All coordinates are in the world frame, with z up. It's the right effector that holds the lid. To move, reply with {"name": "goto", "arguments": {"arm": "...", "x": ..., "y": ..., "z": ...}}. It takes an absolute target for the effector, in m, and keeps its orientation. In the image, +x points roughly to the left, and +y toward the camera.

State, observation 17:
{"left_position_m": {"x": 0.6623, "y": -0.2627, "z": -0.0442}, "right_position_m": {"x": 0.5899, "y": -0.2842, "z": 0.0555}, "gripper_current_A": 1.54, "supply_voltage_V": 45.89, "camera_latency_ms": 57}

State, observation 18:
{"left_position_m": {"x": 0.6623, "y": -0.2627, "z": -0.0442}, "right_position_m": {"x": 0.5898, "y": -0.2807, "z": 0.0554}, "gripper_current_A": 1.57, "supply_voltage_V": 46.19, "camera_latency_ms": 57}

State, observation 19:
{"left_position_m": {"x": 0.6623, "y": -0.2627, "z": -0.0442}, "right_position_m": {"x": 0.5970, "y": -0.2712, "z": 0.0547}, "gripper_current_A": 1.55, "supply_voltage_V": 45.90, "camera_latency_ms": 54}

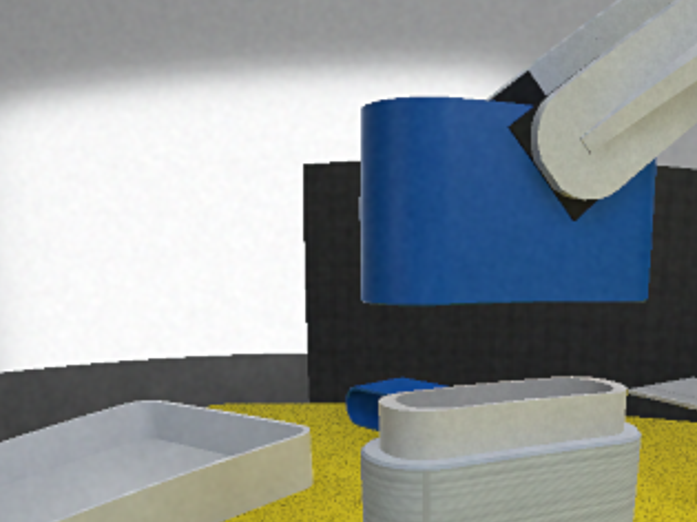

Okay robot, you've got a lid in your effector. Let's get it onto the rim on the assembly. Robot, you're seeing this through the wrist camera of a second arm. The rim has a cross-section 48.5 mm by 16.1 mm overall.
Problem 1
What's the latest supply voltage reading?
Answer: 45.90 V

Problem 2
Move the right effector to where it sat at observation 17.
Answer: {"name": "goto", "arguments": {"arm": "right", "x": 0.5899, "y": -0.2842, "z": 0.0555}}

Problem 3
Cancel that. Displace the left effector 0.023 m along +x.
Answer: {"name": "goto", "arguments": {"arm": "left", "x": 0.6853, "y": -0.2627, "z": -0.0442}}
